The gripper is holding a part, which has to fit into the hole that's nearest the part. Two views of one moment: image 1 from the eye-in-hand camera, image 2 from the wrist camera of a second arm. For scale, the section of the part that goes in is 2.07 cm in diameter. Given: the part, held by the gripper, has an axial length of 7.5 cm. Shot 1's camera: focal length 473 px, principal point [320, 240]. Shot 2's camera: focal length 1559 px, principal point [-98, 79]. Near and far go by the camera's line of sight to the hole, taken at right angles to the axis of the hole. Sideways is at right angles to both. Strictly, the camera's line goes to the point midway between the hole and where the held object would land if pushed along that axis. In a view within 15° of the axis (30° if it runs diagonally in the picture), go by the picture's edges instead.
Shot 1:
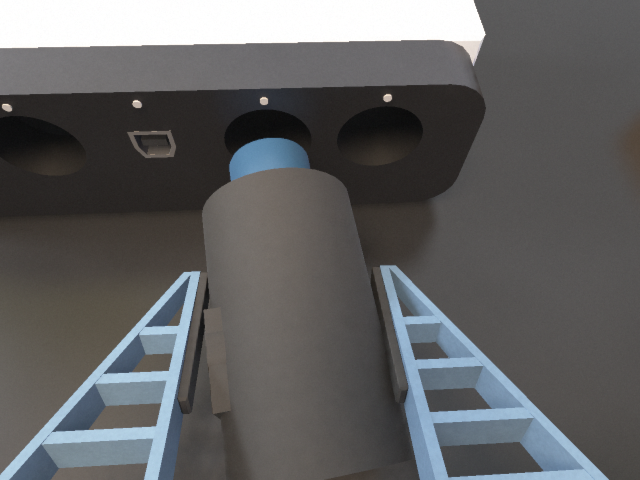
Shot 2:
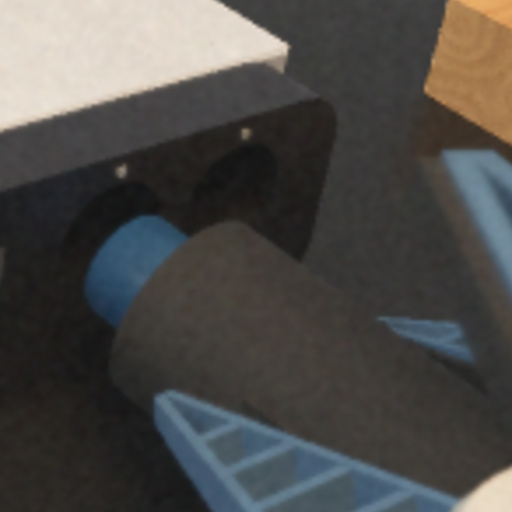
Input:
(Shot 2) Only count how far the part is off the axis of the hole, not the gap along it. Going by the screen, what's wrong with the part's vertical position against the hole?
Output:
It's low
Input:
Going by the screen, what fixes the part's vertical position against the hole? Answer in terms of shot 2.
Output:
Bring it higher
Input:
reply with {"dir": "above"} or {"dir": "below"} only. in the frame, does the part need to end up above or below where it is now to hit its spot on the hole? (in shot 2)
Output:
{"dir": "above"}
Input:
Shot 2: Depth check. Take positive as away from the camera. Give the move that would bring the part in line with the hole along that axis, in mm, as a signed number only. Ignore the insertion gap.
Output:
-1.8
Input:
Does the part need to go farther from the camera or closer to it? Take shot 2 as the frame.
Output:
Closer to the camera, by 1.8 mm.
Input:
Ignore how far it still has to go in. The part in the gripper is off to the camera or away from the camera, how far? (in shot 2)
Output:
Away from the camera, 1.8 mm.
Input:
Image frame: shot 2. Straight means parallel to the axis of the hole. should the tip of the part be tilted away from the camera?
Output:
yes
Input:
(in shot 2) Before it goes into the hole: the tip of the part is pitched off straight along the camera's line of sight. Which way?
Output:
Toward the lens
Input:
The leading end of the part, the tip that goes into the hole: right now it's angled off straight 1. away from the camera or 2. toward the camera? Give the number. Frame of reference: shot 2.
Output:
2
